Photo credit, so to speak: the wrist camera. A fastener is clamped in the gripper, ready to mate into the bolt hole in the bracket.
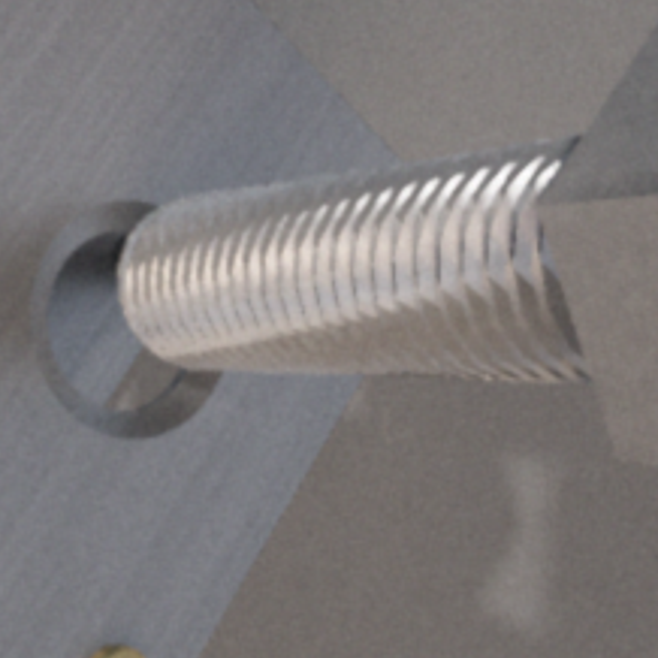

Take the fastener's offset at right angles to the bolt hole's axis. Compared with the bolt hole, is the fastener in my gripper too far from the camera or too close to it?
It's too far from the camera.
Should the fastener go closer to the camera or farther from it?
Closer
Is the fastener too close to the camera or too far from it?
Too far
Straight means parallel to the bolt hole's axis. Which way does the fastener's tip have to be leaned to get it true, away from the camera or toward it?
Toward
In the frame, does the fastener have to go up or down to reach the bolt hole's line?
It has to go down in the frame.
